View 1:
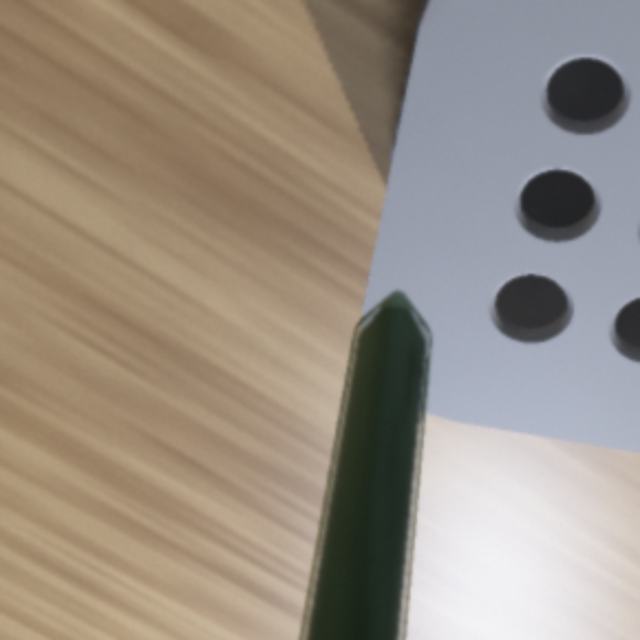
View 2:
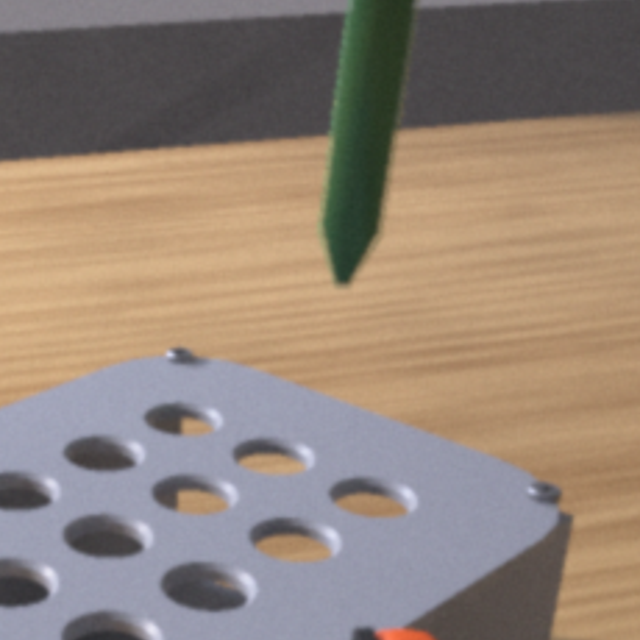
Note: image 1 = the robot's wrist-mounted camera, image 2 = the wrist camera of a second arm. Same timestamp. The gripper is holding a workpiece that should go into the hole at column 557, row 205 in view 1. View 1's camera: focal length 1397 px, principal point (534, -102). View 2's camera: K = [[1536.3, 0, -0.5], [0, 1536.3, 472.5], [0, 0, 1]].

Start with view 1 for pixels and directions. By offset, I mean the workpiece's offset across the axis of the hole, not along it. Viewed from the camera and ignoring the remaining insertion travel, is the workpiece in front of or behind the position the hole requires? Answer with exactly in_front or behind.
behind
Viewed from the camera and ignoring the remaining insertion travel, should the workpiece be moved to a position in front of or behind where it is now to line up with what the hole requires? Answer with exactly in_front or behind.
in_front
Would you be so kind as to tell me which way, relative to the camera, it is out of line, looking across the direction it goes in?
Away from the camera
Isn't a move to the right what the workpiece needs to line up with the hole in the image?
Yes
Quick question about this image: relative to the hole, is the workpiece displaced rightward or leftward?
It's displaced leftward.
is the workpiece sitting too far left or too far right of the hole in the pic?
too far left
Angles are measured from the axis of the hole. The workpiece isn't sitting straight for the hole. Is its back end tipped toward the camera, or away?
Toward
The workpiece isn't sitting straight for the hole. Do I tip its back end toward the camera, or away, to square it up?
Away
